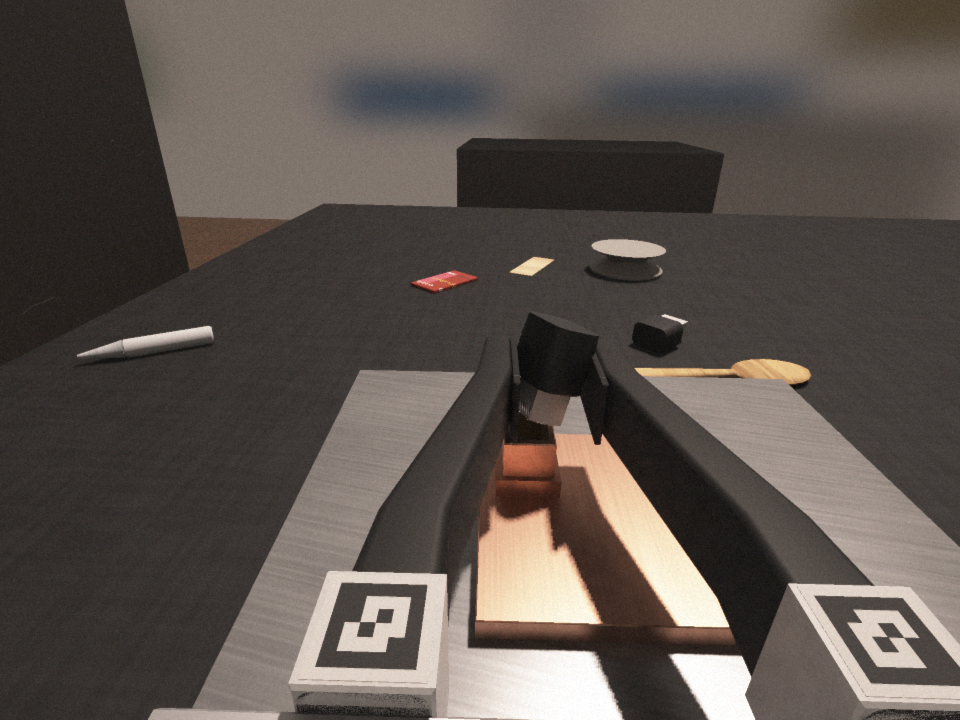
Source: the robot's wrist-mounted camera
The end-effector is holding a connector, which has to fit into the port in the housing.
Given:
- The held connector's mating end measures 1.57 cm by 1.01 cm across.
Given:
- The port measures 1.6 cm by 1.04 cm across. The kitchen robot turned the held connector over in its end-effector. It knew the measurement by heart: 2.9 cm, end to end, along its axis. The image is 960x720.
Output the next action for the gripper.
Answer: Swing the connector's top 14° to the left and 14° toward the viewer, pivoting on its tip. Twist it 23° clockwise, as seen from its top. Shift the connector 1.3 mm to the left and 1.8 mm toward the viewer. Then push it straight in.

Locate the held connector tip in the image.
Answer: (533, 414)

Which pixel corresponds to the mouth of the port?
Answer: (528, 424)

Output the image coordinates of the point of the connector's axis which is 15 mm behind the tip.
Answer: (548, 368)

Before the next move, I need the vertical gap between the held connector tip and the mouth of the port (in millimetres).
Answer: 2.7

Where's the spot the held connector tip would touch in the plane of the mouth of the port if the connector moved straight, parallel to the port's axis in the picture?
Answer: (533, 421)

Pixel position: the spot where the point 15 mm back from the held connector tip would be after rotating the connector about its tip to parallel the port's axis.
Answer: (536, 370)
